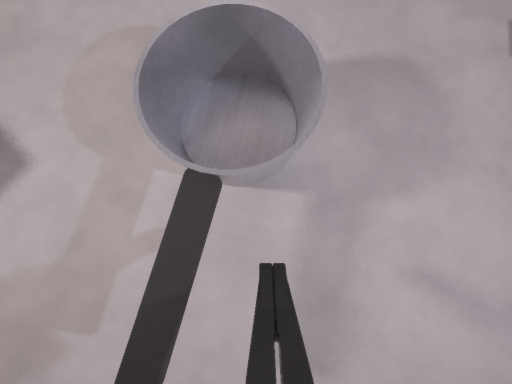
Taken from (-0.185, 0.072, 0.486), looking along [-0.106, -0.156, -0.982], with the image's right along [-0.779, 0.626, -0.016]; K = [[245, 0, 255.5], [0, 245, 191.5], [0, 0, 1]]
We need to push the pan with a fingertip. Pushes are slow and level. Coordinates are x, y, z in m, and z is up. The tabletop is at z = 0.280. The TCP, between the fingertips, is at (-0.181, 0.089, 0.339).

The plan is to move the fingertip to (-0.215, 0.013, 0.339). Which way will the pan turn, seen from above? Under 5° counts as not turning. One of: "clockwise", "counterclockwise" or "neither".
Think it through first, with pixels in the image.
The push goes from (272, 267) to (237, 136).
In the image, it goes mostly up.
The center of mass is at (232, 122). Projected to the push's height, it's at (227, 98).
The push's line passes through the center of mass.
Pushing up, through the center of mass, slides it with almost no turn.
Answer: neither
